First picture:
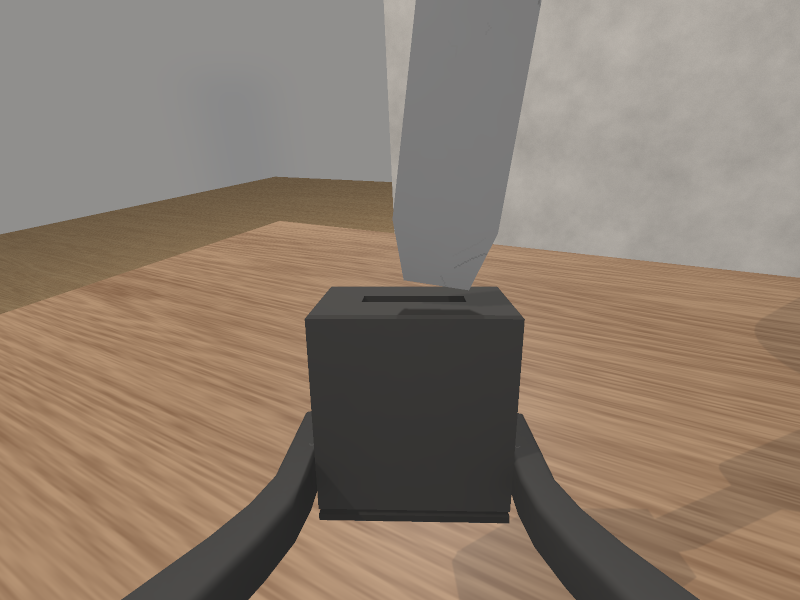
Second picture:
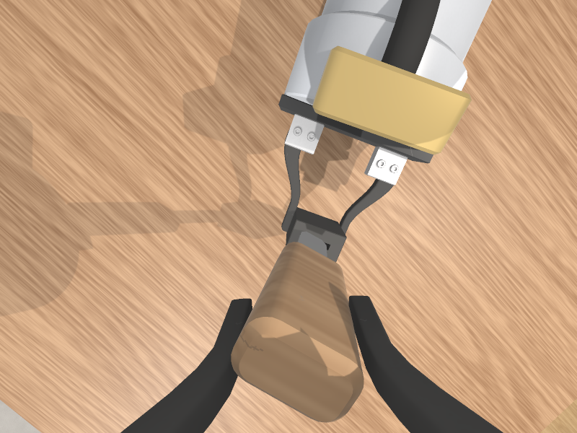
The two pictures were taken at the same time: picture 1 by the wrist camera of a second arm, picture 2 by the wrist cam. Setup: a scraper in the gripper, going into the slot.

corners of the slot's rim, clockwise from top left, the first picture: x=364, y=295, x=463, y=296, x=466, y=302, x=361, y=302
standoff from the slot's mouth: 3 mm
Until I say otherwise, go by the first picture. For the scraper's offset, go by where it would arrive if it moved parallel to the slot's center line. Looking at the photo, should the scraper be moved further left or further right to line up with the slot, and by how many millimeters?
Further left, 3 mm
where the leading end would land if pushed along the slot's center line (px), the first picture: x=435, y=305
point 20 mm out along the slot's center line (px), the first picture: x=413, y=154
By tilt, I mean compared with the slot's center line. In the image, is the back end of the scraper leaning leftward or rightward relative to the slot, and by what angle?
Rightward, 7°
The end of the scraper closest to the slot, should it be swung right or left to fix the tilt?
It should be swung right.
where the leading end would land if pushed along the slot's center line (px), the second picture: x=313, y=234
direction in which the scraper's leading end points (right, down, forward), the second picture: [0.11, -0.16, 0.98]
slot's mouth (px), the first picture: x=413, y=298
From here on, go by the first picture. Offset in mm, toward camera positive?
4 mm
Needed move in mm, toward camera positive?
-4 mm
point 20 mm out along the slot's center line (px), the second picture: x=319, y=257
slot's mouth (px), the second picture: x=316, y=242
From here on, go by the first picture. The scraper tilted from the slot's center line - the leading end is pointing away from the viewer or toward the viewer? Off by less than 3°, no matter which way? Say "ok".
ok
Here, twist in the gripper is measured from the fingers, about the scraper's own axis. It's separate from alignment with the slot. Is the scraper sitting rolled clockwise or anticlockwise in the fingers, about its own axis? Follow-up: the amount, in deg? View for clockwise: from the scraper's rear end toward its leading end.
clockwise, 30°
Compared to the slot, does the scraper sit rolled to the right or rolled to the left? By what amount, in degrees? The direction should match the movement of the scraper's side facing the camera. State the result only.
left, 8°
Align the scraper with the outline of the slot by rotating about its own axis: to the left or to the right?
right
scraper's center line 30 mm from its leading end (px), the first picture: x=473, y=31
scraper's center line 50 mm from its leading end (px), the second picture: x=309, y=269
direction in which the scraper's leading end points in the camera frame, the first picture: [-0.11, 0.94, 0.31]
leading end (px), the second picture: x=313, y=236
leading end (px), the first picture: x=436, y=284
